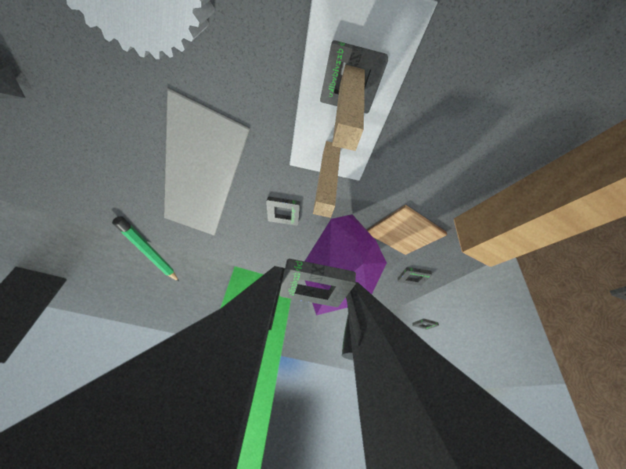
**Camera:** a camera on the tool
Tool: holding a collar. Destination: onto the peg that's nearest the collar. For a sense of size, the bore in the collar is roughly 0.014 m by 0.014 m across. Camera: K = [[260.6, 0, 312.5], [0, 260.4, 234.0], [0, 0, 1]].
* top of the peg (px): (323,209)
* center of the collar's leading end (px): (315,279)
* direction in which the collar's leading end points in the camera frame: [0.12, -0.80, 0.59]
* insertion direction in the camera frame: [0.12, -0.80, 0.59]

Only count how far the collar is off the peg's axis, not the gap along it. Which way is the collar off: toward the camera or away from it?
Toward the camera, 2 mm.

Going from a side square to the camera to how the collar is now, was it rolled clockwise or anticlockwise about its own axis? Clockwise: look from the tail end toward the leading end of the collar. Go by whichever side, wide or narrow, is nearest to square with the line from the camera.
clockwise

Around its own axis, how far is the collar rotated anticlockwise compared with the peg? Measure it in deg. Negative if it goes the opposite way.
0

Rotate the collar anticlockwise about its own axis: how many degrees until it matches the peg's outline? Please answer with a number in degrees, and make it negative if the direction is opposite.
0

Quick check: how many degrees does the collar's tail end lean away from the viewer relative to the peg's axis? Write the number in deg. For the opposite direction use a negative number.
0
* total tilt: 0°
